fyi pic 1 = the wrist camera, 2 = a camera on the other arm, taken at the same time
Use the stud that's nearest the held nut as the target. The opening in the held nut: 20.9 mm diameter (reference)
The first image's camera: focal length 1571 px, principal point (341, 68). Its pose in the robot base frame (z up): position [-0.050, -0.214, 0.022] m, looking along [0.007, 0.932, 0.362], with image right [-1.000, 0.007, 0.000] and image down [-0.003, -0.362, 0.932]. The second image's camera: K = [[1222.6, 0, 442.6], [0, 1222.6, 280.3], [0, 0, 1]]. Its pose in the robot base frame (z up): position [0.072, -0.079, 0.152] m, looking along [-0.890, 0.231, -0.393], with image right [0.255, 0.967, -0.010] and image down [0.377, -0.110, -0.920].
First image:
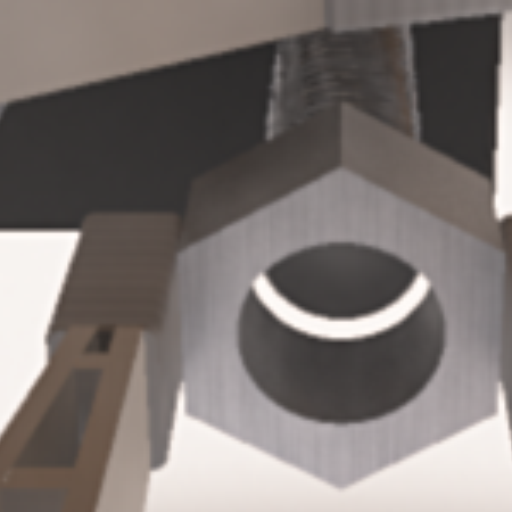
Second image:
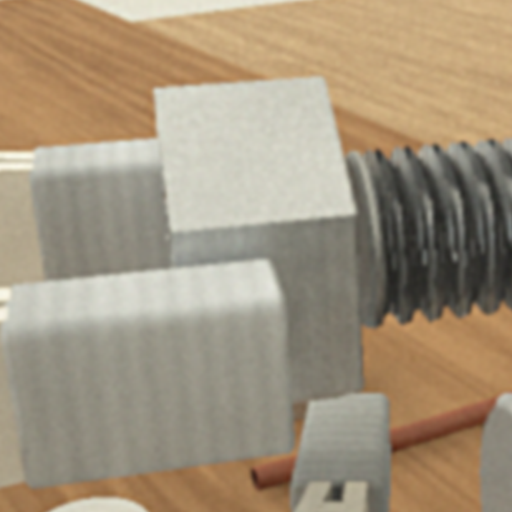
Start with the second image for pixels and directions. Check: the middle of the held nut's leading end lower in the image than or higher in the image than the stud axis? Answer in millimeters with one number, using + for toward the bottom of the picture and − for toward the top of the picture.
0.3
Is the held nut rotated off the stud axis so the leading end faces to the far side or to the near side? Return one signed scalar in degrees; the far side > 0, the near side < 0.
0
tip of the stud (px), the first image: (341, 248)
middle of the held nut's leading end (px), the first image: (341, 255)
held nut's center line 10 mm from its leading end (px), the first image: (341, 300)
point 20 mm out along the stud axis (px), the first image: (340, 342)
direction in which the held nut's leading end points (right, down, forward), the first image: [0.00, -0.36, 0.93]
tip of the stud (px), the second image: (353, 241)
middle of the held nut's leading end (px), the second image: (333, 245)
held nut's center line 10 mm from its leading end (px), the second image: (239, 255)
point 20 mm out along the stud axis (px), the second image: (164, 260)
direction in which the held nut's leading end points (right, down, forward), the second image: [0.97, -0.11, 0.22]
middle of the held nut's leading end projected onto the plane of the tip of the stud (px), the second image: (353, 243)
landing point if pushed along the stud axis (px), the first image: (341, 245)
